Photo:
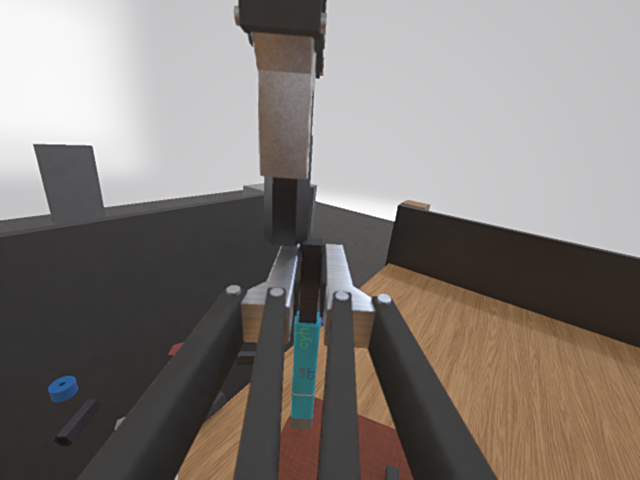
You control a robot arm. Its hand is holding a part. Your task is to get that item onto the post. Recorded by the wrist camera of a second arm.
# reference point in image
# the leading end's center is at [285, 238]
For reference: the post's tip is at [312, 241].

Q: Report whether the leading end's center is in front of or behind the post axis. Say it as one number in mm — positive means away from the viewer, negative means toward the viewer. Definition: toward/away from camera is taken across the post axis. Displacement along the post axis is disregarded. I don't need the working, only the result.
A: 0.9

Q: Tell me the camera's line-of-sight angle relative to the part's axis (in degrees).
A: 69

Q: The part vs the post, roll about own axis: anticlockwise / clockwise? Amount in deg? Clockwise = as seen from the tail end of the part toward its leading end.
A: 0°

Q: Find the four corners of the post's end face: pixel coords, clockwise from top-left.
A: [303, 237], [322, 238], [322, 245], [302, 244]

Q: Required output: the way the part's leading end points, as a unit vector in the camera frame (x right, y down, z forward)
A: [-0.07, 0.93, 0.36]

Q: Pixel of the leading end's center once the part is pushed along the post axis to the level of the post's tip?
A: [285, 239]

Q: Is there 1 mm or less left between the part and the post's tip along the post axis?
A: yes

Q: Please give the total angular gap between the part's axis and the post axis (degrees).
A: 0
